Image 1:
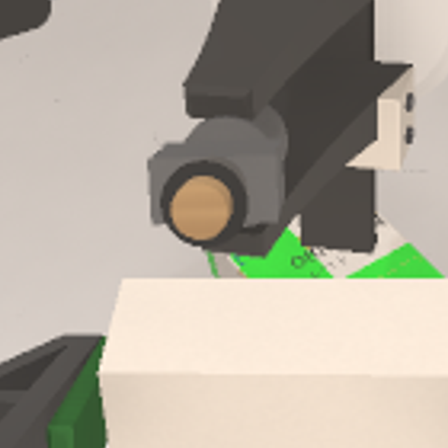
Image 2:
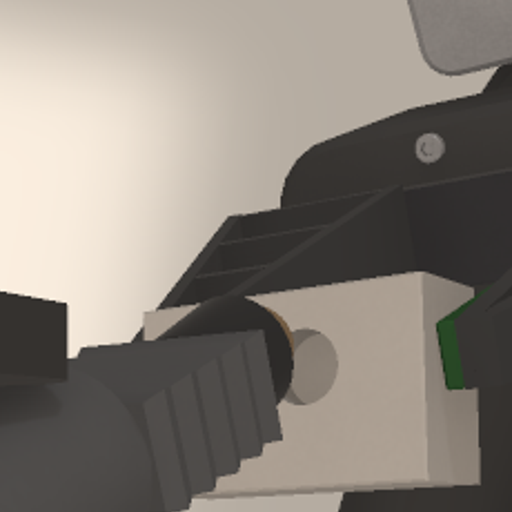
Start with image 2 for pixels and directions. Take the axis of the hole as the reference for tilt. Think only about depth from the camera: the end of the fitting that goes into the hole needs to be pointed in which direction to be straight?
Toward the camera

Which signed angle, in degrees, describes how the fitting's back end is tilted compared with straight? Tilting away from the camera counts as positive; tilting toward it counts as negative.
-5°

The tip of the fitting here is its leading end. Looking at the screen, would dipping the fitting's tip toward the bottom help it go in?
Yes

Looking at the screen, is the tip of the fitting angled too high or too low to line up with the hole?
Too high

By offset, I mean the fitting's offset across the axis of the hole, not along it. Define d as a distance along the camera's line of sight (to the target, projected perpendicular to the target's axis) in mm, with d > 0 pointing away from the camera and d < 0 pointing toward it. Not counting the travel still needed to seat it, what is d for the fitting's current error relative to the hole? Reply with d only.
-10
